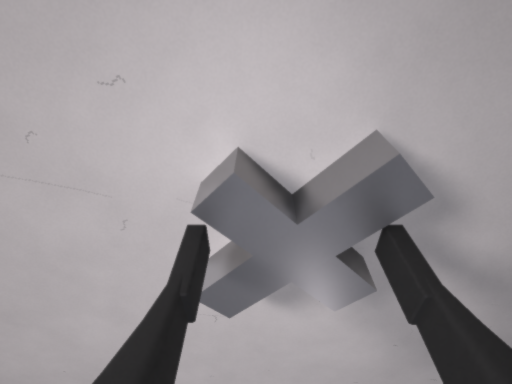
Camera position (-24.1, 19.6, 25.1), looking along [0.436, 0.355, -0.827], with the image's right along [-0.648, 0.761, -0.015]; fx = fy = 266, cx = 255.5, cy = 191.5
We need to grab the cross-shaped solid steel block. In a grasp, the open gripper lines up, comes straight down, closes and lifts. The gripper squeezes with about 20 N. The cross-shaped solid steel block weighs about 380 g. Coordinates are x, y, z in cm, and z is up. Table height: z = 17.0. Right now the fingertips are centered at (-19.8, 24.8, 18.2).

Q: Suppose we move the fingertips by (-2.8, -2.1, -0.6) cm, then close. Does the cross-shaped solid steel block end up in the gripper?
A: No.

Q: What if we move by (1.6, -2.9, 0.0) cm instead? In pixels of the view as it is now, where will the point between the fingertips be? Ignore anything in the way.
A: (196, 223)
